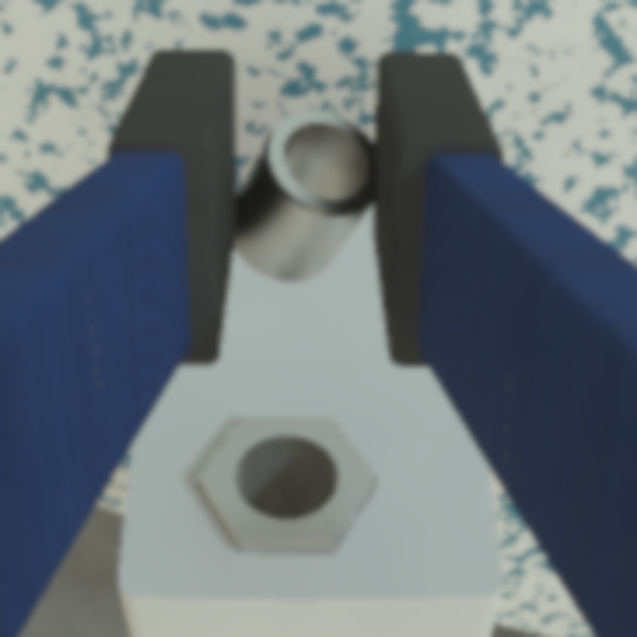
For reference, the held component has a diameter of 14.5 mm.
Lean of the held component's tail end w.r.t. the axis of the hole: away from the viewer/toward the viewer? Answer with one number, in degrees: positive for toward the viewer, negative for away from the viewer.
+17
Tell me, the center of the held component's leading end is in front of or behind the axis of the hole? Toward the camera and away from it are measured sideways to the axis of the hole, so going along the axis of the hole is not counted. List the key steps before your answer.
Leading end at x=283, y=230, hole at x=286, y=476
Gap along the axis ≈ 37.4 mm
Pushed straight in, it lands at x=286, y=415
Its miss has a component of 61.5 px away from the viewer
Scale that way ≈ 5.54 px/mm
Offset = 61.5 / 5.54 = 11.1 mm
=> behind
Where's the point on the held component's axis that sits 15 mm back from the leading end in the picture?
x=320, y=168
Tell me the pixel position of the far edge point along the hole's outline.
x=285, y=435
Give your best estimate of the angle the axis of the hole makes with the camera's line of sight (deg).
35°
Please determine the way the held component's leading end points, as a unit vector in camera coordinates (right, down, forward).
[-0.37, 0.52, 0.77]
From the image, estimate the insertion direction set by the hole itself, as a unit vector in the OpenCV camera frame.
[-0.06, 0.76, 0.64]
